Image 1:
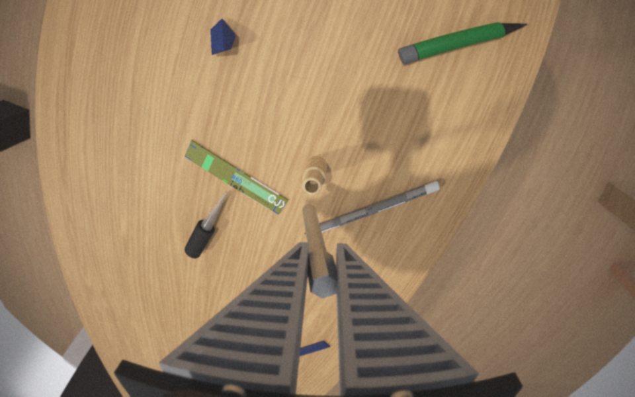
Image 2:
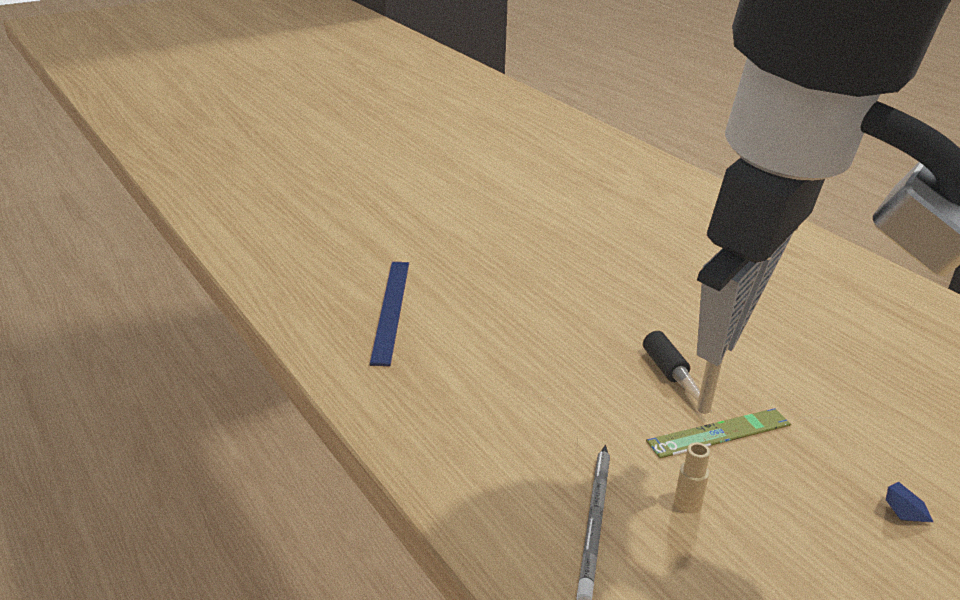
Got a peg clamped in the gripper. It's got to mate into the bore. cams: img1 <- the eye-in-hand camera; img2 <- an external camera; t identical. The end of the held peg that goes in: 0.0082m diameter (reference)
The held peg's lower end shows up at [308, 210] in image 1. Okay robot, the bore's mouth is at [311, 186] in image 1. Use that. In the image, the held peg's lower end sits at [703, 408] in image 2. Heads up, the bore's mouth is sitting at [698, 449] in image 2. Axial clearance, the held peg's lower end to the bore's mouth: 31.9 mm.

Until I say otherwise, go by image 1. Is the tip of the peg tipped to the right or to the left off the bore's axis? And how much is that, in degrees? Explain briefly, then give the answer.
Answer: Tip at [308, 210]
50 mm back along its center line: [318, 255]
If it were straight, that would be at [297, 262]
The difference has a component of 18.6 px to the right
At about 2.22 px/mm, that's 18.6 / 2.22 = 8.4 mm
Its back end leans asin(8.4 / 50) = 10° that way, so its tip points to the left
So: 10° left
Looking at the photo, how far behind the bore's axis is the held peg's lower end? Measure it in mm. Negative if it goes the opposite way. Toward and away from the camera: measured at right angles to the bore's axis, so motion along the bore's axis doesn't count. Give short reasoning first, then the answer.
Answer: Image 1: tip at [308, 210], bore at [311, 186]
Image 2: tip at [703, 408], bore at [698, 449]
Let g be the gap along the axis, d the offset away from image 1's camera, and s the offset to the right in image 1
s ≈ 1.6 mm
In image 1 it looks 14.3 mm out along the axis: 0.41 g + 0.91 d - 0.01 s = 14.3
In image 2 it looks 23.9 mm out along the axis: 0.77 g + 0.32 d - 0.56 s = 23.9
Solving: g = 31.6 mm, d = 1.5 mm
So: 1.5
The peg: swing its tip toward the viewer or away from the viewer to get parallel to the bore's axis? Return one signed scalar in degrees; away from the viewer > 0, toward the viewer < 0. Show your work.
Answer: Tip at [308, 210]
50 mm back along its center line: [318, 255]
If it were straight, that would be at [297, 262]
The difference has a component of 9.9 px toward the viewer
At about 1.72 px/mm, that's 9.9 / 1.72 = 5.8 mm
Its back end leans asin(5.8 / 50) = 7° that way, so its tip points away from the viewer
So: -7
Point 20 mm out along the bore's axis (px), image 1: [308, 199]
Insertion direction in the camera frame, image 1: [0.07, -0.44, 0.89]
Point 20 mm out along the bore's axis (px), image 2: [704, 424]
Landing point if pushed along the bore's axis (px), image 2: [695, 449]
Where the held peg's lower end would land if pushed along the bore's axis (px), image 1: [313, 188]
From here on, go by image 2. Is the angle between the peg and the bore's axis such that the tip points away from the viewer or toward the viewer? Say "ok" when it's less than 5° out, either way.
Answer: Away
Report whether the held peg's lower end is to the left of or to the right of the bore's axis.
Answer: Left
